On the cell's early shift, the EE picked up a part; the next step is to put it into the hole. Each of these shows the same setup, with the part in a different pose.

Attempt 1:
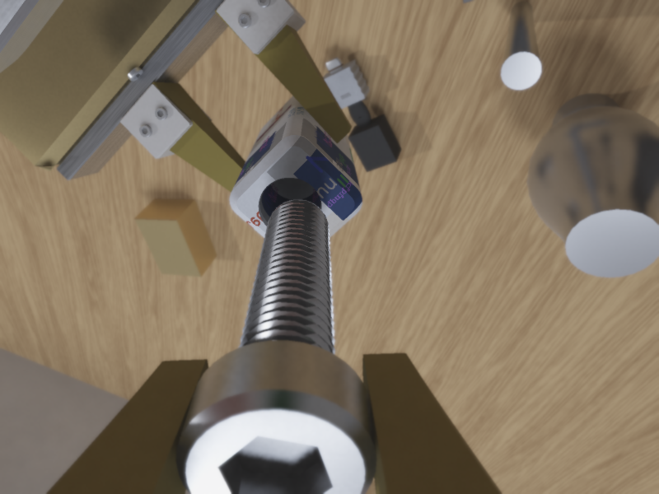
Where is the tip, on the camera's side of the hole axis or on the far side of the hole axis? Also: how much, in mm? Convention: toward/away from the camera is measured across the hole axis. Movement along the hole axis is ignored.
far side, 1.7 mm
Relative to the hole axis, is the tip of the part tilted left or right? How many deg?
0.0°
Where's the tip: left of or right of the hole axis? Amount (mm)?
right, 2.7 mm
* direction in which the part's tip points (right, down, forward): [-0.02, -0.44, 0.90]

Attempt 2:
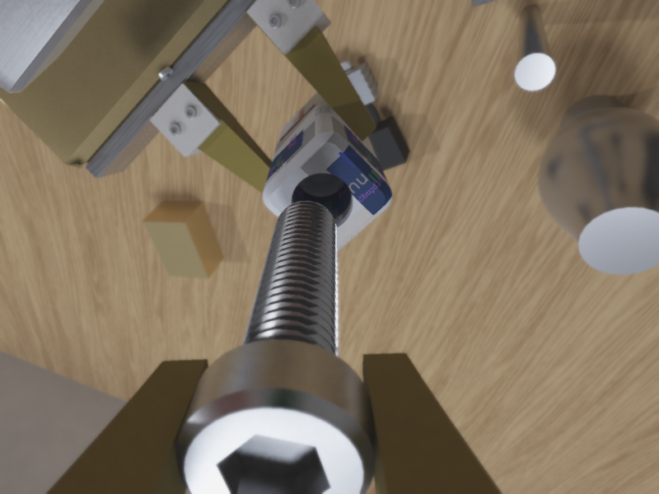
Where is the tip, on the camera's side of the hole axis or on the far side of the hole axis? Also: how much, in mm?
far side, 2.6 mm
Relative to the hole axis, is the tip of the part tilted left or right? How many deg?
right, 2.1°
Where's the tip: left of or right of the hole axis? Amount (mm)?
left, 4.3 mm
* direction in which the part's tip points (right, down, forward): [0.01, -0.43, 0.90]

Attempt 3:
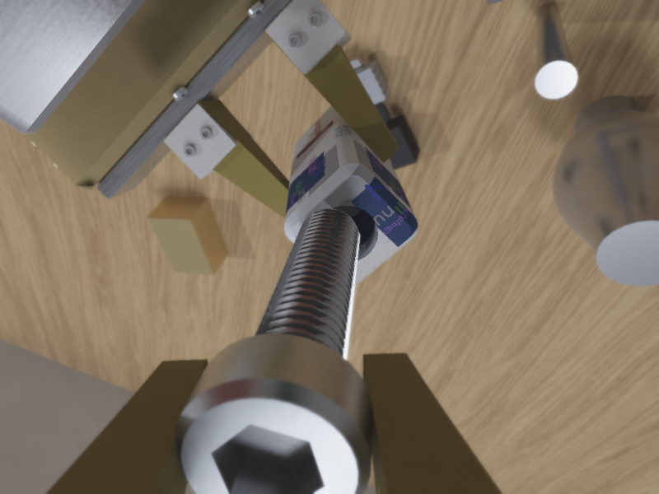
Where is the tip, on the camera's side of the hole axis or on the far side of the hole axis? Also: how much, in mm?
camera's side, 2.1 mm
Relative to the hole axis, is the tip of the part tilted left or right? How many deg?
right, 6.9°
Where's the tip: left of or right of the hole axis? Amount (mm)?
left, 4.3 mm
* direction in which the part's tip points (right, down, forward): [0.10, -0.39, 0.91]

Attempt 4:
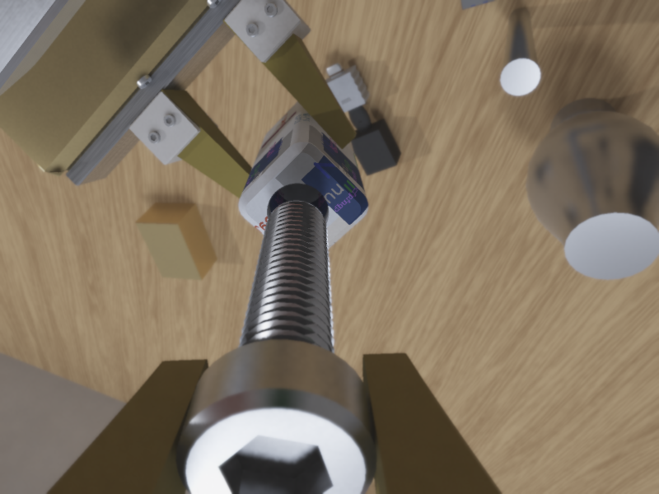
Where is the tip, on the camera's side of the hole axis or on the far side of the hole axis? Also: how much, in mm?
0.0 mm
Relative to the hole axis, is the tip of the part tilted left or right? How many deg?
0.0°
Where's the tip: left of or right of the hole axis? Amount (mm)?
0.0 mm
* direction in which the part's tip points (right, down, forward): [-0.03, -0.43, 0.90]
